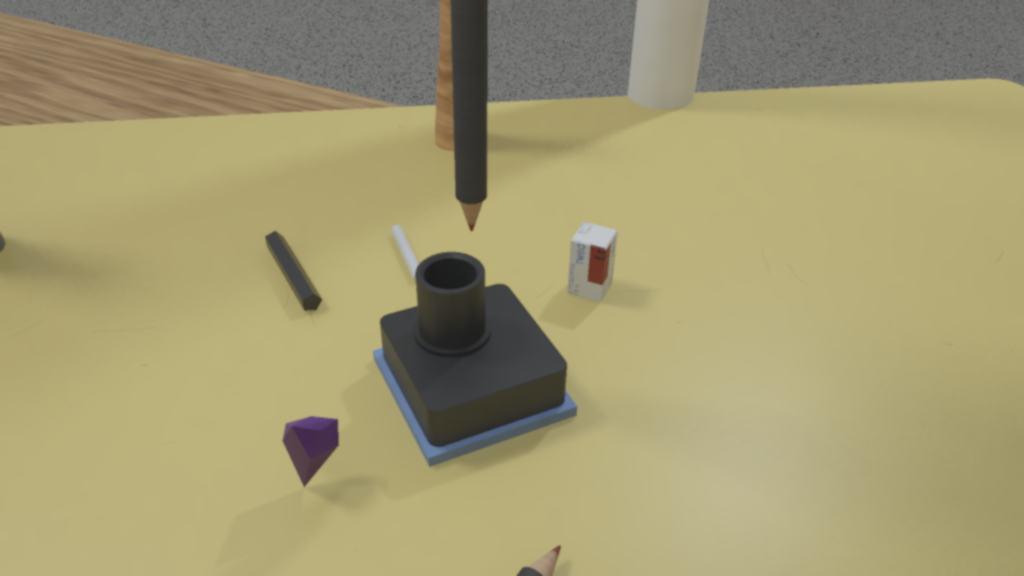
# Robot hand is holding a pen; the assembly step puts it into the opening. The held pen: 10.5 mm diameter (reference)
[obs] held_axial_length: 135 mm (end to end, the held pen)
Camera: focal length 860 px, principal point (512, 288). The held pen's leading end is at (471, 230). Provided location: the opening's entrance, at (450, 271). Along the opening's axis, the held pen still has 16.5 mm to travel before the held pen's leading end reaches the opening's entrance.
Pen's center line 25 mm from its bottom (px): (471, 166)
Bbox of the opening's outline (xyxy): [423, 255, 476, 287]
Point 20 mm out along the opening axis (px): (448, 222)
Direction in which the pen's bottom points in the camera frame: [-0.02, 0.77, 0.64]
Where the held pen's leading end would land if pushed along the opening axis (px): (472, 270)
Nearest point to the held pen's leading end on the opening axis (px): (448, 231)

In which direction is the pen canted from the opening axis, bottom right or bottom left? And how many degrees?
0.2° left

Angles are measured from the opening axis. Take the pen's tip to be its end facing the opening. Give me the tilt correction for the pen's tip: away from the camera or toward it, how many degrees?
Toward the camera, 2.2°

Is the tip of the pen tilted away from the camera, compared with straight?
Yes

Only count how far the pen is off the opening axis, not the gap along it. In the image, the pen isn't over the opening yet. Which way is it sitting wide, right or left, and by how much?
Right, 7.6 mm

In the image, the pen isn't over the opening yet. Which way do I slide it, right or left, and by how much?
Left, 7.6 mm
